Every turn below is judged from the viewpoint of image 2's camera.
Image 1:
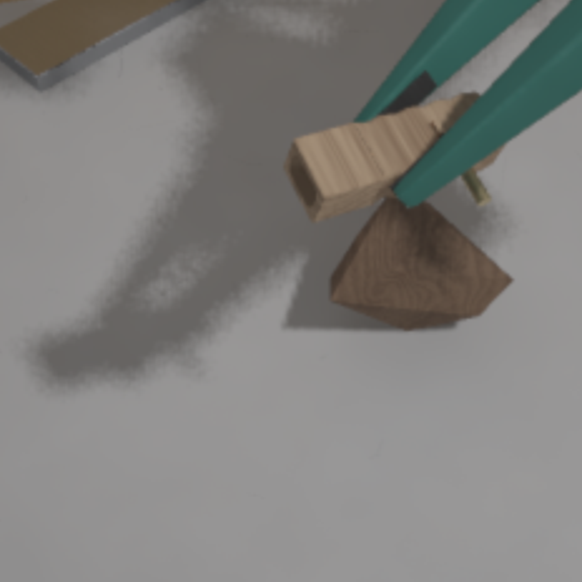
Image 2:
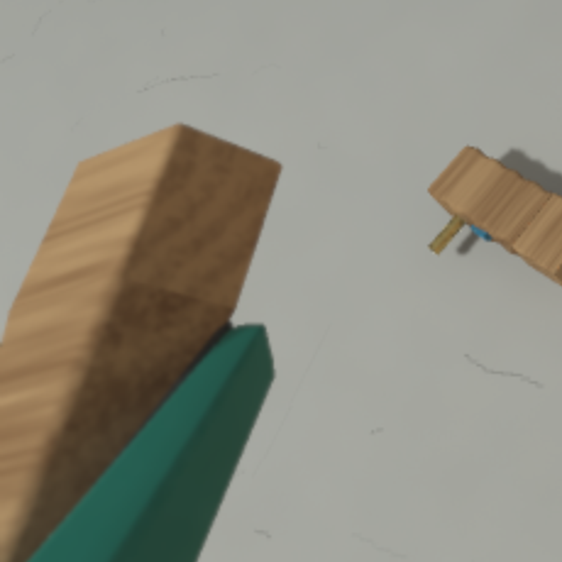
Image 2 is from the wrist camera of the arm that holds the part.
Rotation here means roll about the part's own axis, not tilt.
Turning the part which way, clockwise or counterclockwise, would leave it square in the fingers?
clockwise
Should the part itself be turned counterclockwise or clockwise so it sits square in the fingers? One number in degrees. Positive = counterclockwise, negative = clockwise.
-28
